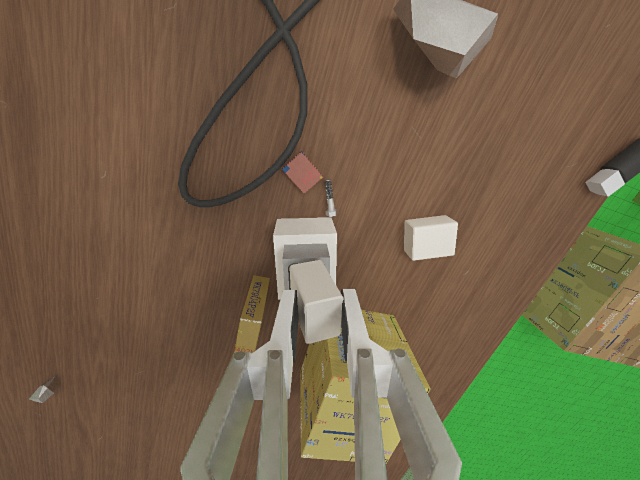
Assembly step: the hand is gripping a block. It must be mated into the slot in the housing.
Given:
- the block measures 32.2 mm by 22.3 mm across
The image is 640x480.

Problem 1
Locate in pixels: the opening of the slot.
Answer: [307, 284]

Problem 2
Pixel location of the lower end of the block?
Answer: [306, 280]

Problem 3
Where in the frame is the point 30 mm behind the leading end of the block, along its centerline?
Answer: [319, 311]

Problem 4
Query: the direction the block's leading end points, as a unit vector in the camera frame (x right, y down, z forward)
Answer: [-0.31, -0.48, 0.82]

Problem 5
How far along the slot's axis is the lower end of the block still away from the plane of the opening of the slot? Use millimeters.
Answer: 5.3 mm

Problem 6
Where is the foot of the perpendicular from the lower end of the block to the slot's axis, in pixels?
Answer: [307, 288]

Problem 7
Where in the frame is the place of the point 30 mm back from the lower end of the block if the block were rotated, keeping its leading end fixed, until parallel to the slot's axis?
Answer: [307, 308]

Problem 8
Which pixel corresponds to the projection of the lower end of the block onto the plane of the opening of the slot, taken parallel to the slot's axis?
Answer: [306, 276]

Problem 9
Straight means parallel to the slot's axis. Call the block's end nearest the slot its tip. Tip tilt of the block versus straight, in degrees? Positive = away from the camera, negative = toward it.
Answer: -7°

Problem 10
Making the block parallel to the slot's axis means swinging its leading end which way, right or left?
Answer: Right

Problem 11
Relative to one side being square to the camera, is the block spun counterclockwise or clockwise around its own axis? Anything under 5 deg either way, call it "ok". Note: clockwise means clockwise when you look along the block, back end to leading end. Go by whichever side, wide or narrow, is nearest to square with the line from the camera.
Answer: Clockwise

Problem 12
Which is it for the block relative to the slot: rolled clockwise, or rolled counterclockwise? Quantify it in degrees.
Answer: Counterclockwise, 1 deg

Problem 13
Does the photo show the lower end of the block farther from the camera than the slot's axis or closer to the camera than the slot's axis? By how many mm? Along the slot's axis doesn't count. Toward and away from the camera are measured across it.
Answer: Closer, 6.5 mm

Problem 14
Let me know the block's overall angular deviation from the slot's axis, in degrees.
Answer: 16 deg
